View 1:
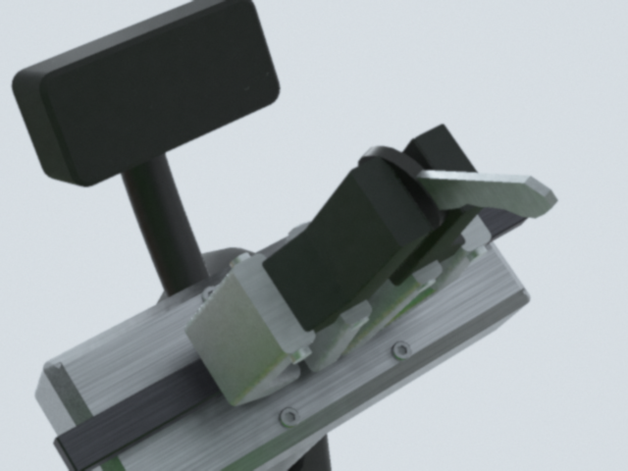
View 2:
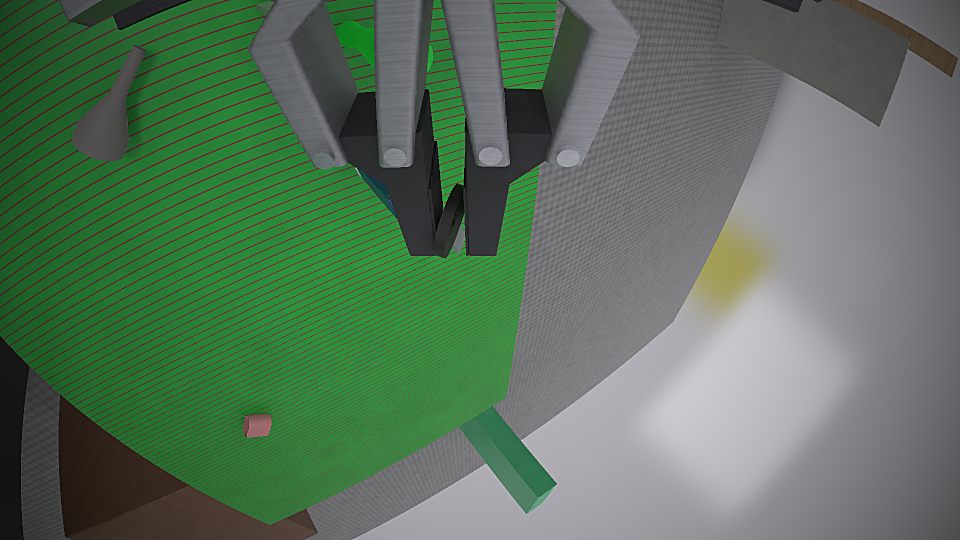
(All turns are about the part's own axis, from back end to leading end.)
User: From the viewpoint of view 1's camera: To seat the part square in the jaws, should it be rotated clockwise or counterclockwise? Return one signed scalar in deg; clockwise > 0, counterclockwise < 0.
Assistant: 18
